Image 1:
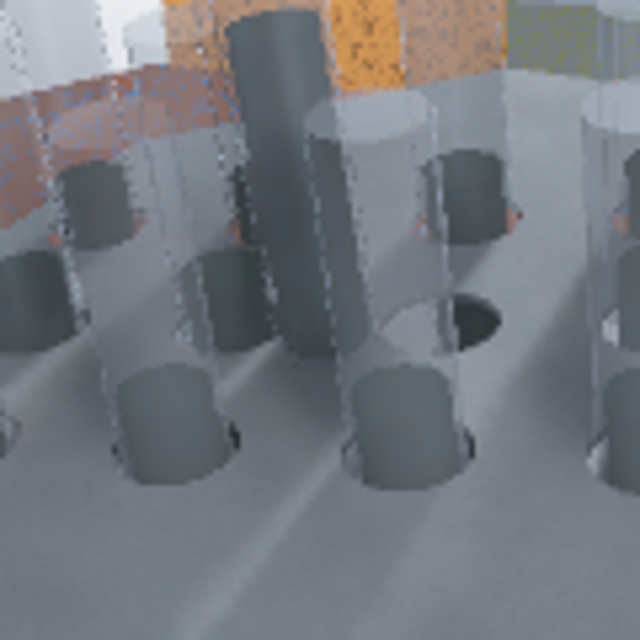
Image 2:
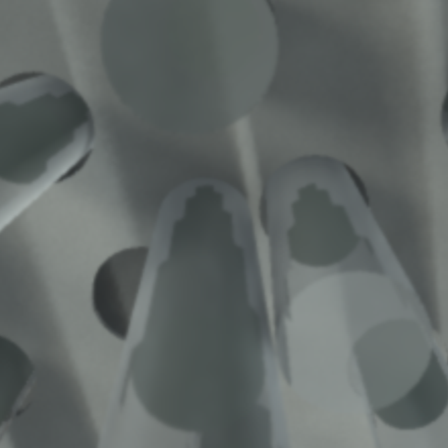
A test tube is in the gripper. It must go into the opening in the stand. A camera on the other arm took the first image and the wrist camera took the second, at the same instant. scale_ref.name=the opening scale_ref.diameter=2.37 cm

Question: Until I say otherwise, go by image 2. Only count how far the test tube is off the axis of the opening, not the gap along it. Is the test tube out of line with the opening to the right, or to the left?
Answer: right
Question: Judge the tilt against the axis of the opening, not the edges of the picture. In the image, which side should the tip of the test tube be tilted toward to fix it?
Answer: Right
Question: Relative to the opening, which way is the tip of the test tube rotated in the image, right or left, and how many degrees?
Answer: Left, 3 degrees
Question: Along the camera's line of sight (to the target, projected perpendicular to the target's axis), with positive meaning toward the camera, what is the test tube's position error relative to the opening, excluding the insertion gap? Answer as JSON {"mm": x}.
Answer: {"mm": 21.1}
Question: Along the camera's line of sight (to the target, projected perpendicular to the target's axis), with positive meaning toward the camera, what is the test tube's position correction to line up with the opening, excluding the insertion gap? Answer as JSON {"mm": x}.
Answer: {"mm": -21.1}
